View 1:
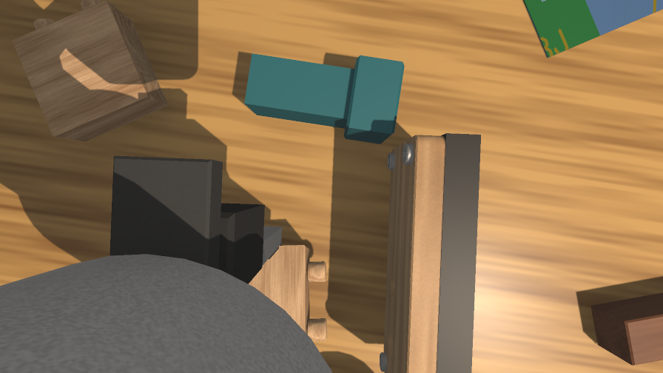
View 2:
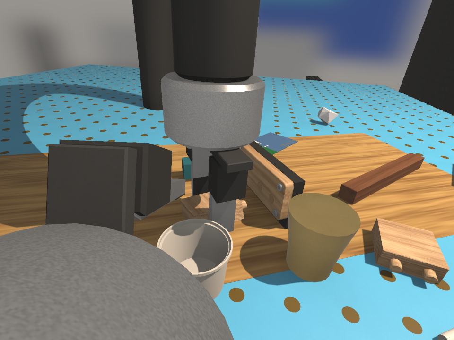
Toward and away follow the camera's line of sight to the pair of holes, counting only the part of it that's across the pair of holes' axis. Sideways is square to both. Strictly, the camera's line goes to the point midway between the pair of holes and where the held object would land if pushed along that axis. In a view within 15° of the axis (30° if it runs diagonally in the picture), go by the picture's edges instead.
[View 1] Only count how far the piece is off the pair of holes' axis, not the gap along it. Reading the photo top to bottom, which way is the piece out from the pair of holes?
Toward the top
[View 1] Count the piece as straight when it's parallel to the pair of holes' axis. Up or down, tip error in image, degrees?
Up 3.0°
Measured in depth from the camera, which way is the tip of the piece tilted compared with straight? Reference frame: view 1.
Toward the camera
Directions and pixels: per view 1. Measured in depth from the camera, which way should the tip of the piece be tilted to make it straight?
Away from the camera
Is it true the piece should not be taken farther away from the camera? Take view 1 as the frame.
Yes
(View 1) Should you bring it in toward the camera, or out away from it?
In toward the camera
